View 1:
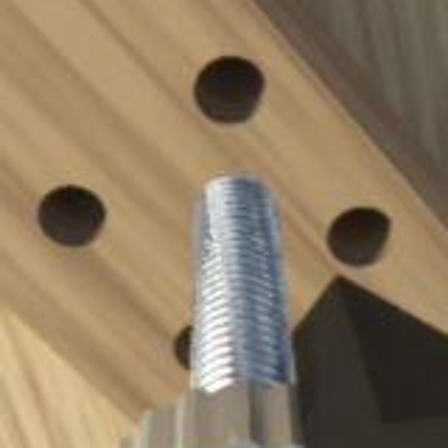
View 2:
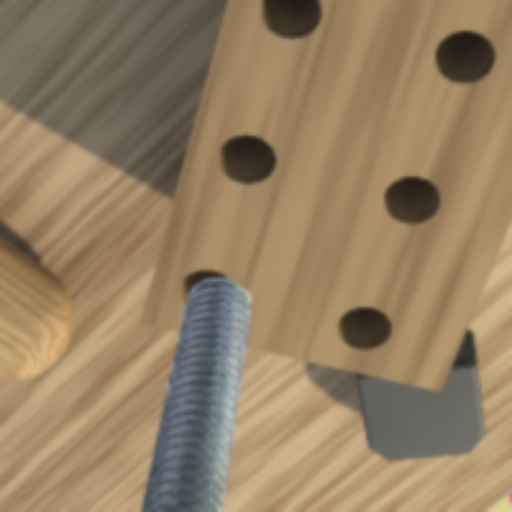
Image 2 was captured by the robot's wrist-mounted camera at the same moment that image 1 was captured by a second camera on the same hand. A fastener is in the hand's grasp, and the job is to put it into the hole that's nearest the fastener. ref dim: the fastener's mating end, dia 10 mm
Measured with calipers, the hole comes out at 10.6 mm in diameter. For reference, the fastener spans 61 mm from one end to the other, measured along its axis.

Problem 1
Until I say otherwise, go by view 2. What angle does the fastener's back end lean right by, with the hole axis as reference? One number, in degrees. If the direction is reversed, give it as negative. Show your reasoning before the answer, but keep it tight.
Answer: Tip at (219, 301)
30 mm back along its center line: (190, 462)
If it were straight, that would be at (188, 462)
The difference has a component of 1.7 px right
At about 7.83 px/mm, that's 1.7 / 7.83 = 0.2 mm
Its back end leans asin(0.2 / 30) = 0° that way
Answer: 0

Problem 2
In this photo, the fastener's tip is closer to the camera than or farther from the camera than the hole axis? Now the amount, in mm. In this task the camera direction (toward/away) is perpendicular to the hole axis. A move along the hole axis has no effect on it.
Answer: 0.0 mm
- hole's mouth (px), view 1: (230, 90)
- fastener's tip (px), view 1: (235, 208)
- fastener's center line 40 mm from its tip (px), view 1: (242, 407)
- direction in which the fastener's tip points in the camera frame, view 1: [0.00, -0.53, 0.85]
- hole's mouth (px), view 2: (247, 159)
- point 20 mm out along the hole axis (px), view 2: (233, 229)
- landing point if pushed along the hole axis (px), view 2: (247, 159)
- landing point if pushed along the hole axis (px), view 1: (230, 90)
